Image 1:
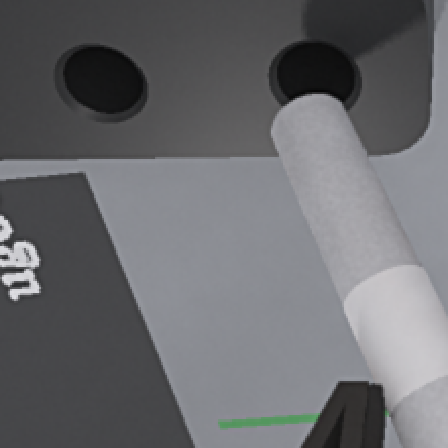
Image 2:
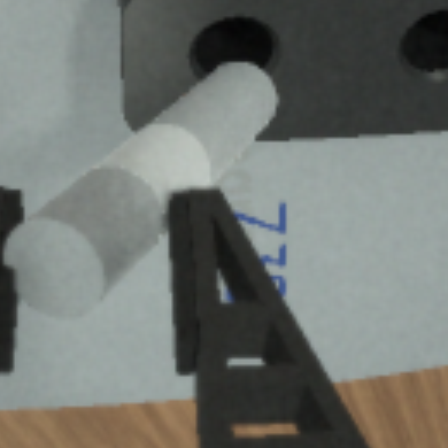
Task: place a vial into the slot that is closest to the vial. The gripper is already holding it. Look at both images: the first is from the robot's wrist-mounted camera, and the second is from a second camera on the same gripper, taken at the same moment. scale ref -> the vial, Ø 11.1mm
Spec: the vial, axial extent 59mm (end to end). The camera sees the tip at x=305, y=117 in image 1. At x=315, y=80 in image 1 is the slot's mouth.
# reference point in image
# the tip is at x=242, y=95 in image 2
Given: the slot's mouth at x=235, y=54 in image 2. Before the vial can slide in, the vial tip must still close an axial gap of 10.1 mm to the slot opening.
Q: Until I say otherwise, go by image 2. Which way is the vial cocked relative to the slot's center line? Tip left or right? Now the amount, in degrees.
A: right, 21°

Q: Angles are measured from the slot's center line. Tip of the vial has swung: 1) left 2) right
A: 2

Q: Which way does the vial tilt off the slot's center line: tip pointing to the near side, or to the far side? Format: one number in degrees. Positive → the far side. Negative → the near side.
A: +26

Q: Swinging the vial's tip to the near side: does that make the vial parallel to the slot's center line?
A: yes

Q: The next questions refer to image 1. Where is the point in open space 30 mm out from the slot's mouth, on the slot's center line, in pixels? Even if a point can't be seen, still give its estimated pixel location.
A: x=284, y=204

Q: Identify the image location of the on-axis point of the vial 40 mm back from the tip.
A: x=418, y=364

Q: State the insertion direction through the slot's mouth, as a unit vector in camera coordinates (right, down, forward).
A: [0.03, -0.52, 0.85]

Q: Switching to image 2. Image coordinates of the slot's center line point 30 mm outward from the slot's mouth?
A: x=257, y=191

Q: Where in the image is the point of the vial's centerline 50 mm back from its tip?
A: x=93, y=233

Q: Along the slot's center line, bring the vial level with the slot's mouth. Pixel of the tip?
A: x=235, y=53

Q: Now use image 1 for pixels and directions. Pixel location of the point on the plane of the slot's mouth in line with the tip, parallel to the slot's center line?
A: x=315, y=81

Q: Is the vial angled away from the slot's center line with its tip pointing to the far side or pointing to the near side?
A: near side

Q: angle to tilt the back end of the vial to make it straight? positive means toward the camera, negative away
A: +13°

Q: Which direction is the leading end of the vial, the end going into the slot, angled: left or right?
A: left
